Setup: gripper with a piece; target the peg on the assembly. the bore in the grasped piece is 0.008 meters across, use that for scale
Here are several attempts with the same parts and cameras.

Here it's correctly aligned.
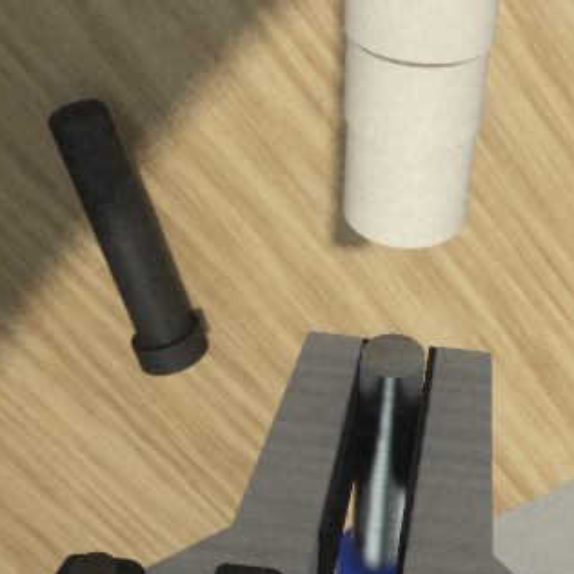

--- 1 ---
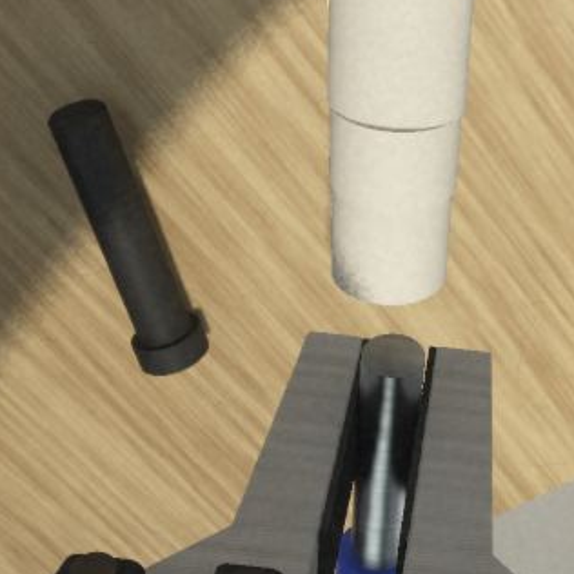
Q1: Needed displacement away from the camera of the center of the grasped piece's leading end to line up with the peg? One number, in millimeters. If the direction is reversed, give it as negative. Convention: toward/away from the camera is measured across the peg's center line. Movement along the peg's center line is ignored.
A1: -3.4
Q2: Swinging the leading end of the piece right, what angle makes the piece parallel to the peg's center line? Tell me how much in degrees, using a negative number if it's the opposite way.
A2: -1.3
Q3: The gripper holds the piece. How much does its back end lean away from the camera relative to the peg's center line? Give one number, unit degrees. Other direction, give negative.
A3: 6.1
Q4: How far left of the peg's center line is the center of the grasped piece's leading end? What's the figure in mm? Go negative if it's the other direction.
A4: 1.3
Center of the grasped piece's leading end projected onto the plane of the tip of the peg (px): [384, 335]
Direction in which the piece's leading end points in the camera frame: [-0.09, 0.85, 0.51]

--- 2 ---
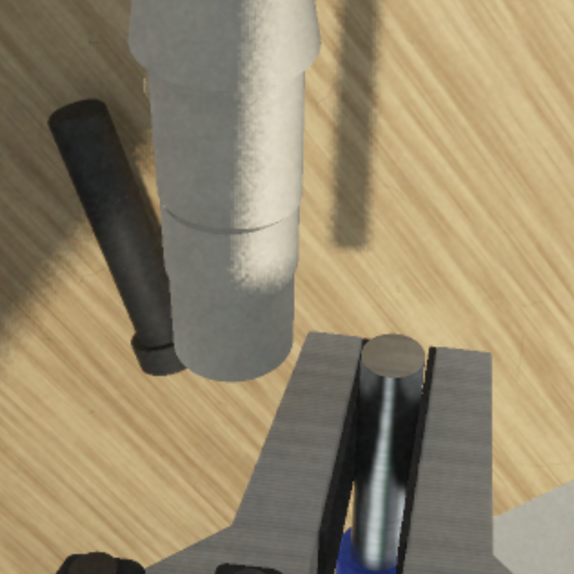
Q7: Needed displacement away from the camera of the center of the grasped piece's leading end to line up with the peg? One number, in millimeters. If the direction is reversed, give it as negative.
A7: 0.8
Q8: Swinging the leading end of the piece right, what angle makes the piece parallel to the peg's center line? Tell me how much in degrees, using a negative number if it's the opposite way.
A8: 0.3
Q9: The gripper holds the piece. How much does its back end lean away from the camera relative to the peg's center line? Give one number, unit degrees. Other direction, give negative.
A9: -2.5
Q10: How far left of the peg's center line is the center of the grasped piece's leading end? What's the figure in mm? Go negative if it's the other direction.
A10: 18.5
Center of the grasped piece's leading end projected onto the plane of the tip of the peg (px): [234, 358]
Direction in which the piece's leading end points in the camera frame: [-0.13, 0.76, 0.63]

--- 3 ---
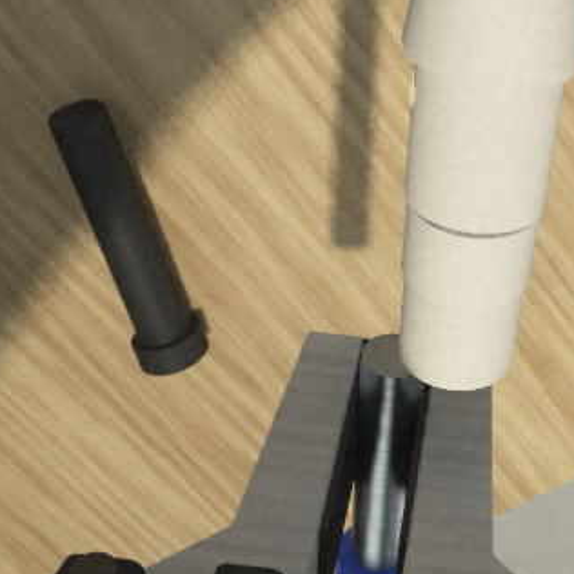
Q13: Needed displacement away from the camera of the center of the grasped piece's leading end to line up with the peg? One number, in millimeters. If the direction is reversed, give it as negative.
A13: 2.8
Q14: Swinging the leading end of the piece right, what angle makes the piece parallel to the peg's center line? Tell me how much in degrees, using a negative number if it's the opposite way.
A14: 0.0
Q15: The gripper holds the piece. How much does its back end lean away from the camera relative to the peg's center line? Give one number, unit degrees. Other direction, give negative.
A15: 0.0
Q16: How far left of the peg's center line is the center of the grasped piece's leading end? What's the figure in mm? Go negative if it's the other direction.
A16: -7.3
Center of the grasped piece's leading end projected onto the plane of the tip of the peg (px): [452, 377]
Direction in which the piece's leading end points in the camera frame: [-0.12, 0.79, 0.60]

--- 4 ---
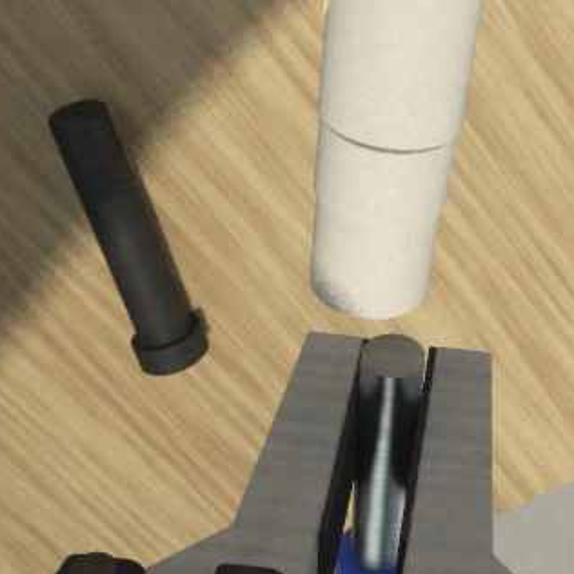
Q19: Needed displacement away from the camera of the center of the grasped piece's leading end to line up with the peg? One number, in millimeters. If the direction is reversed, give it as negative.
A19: 0.9
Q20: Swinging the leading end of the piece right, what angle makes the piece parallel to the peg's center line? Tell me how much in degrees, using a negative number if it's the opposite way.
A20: 2.9
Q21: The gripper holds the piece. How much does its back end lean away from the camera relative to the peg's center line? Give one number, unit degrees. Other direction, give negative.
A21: 0.6
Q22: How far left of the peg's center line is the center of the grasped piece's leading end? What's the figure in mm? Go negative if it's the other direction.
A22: 3.4
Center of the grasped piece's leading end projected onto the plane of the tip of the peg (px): [364, 358]
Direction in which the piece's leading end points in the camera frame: [-0.17, 0.79, 0.58]

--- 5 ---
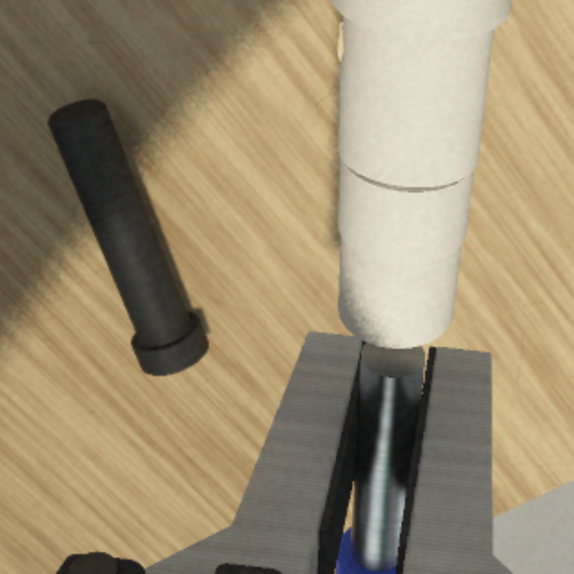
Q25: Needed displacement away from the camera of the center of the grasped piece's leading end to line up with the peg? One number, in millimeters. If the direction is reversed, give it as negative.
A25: -0.1
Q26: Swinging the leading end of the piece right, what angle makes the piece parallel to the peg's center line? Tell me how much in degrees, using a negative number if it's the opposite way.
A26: -0.1
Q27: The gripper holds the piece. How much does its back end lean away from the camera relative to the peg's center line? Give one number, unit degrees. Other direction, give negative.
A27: 0.0
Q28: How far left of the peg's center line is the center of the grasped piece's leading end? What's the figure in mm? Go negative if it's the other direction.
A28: 0.1
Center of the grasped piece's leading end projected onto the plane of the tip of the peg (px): [392, 354]
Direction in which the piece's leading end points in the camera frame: [-0.12, 0.79, 0.60]

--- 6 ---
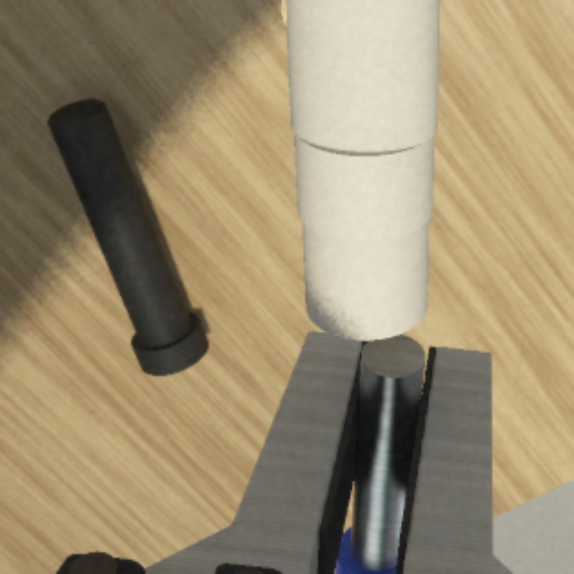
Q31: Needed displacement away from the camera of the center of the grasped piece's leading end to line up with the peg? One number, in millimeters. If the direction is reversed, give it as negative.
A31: 4.7
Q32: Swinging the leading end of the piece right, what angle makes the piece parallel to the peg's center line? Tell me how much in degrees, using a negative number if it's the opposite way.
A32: -3.6
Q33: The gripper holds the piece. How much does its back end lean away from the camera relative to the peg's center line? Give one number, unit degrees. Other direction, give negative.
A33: 7.4
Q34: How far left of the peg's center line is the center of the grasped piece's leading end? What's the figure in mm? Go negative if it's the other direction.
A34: 3.4
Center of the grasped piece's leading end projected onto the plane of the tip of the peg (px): [362, 381]
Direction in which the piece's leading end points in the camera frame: [-0.05, 0.87, 0.50]

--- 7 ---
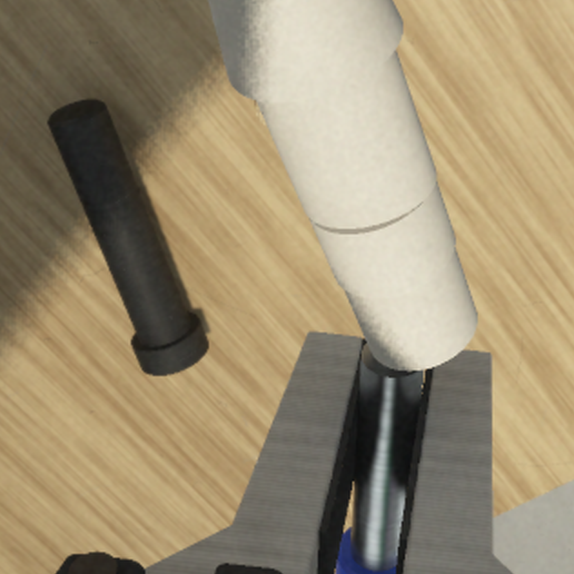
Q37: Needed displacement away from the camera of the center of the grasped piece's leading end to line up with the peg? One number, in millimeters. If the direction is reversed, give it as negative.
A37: -0.6
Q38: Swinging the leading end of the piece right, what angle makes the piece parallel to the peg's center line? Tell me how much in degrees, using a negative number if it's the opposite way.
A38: -18.9
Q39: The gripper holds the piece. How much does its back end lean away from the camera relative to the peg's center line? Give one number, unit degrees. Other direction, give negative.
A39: -4.6
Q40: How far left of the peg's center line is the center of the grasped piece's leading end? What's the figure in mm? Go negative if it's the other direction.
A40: -3.3
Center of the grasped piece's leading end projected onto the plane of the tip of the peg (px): [421, 354]
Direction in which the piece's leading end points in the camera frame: [0.21, 0.73, 0.65]
